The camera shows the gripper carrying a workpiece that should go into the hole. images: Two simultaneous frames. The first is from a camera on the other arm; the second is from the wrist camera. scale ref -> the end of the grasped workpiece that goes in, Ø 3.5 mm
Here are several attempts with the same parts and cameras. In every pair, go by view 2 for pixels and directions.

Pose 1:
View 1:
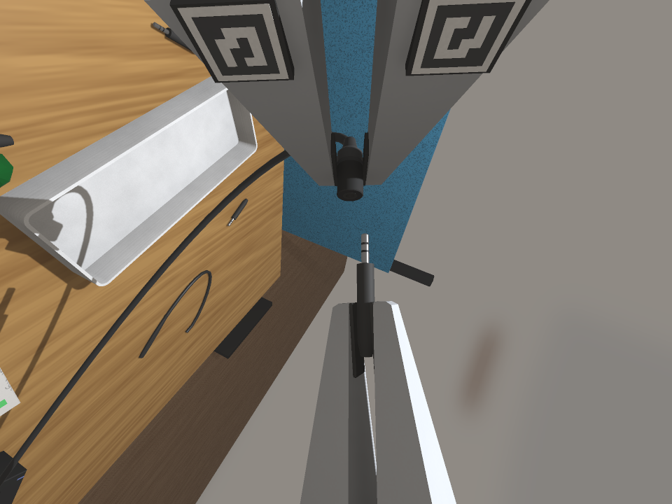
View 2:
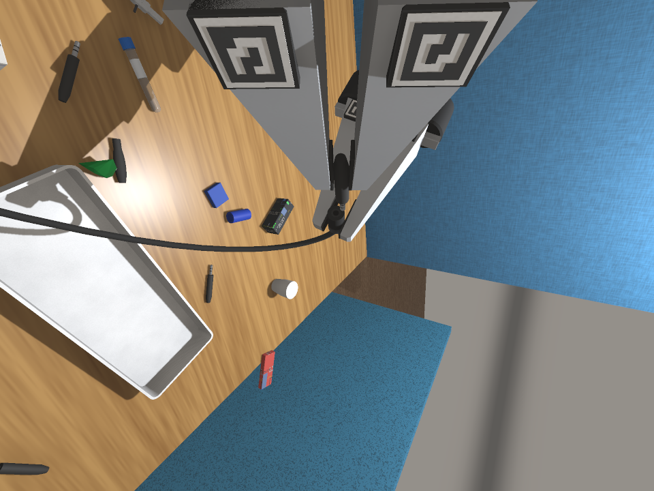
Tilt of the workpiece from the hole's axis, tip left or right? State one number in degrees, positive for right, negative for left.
2
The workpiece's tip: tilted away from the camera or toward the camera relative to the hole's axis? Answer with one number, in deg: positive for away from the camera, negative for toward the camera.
4
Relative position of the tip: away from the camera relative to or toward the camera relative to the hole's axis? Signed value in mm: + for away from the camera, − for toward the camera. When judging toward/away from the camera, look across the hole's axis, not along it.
-6.2
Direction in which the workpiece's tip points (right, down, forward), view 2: [0.07, 0.30, 0.95]

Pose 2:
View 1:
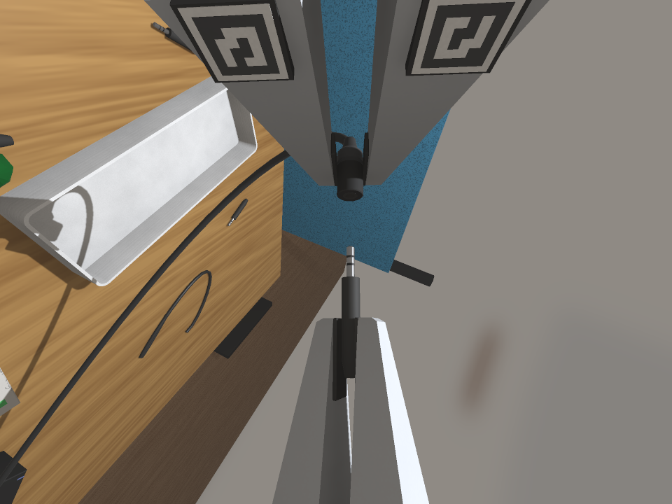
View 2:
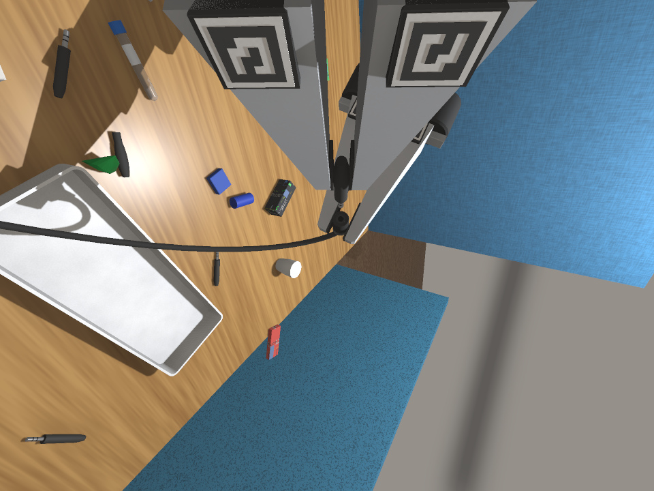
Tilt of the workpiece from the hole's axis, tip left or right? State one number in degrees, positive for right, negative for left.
0
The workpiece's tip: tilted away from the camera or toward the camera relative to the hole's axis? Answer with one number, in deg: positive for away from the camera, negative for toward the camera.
0
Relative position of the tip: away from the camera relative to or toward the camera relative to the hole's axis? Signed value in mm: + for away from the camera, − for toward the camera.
0.0
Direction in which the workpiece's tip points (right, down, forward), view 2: [0.04, 0.24, 0.97]
